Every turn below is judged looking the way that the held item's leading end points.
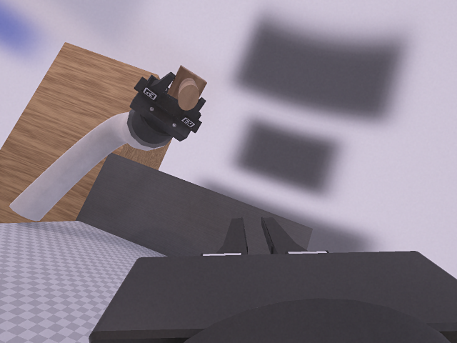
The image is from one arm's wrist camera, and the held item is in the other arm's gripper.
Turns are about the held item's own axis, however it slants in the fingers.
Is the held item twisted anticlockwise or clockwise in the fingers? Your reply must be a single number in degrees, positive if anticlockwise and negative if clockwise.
-9

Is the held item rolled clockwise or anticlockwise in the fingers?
Clockwise
